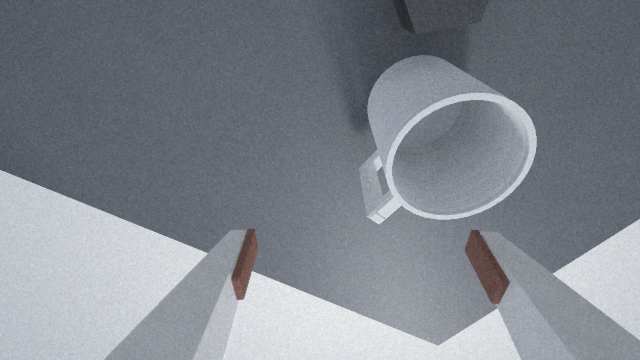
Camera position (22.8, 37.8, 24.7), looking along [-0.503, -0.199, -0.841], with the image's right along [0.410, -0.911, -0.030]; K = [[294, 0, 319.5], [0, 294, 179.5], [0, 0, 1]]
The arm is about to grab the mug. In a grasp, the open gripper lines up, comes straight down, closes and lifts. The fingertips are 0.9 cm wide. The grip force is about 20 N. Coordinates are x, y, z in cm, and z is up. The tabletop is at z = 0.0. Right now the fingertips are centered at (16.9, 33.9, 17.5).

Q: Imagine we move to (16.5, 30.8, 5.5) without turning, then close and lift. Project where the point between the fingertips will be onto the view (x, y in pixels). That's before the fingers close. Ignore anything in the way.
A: (382, 135)

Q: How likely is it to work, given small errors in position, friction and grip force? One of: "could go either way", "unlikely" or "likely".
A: likely

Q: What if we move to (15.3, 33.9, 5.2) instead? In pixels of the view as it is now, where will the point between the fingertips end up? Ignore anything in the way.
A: (334, 131)

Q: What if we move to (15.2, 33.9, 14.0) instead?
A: (336, 208)
